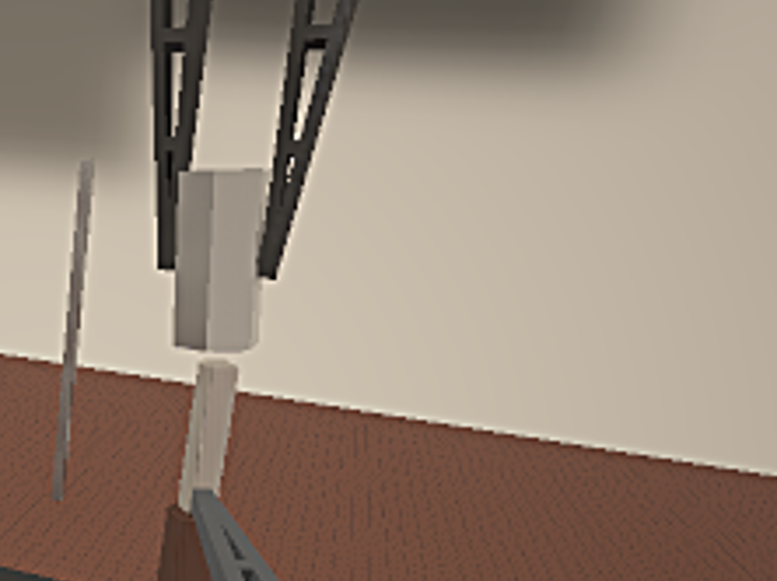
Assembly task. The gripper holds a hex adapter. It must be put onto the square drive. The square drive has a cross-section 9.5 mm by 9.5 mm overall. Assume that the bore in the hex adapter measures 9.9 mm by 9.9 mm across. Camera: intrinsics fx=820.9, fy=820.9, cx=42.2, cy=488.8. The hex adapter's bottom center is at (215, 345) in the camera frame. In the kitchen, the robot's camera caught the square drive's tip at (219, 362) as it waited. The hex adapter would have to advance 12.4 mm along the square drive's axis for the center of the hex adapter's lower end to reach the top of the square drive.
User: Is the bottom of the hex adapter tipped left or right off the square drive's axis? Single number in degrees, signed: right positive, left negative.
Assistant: +6

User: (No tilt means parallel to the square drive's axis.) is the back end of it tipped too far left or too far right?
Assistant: left
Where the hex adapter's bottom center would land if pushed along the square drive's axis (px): (208, 392)
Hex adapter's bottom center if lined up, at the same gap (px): (225, 321)
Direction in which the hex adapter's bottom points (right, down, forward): [0.01, 0.95, 0.31]

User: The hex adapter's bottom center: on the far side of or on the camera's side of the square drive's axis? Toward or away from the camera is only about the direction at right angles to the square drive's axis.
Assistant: Camera's side

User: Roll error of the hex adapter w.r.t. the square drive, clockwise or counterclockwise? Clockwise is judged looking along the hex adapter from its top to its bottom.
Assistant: Clockwise
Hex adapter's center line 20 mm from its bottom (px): (219, 264)
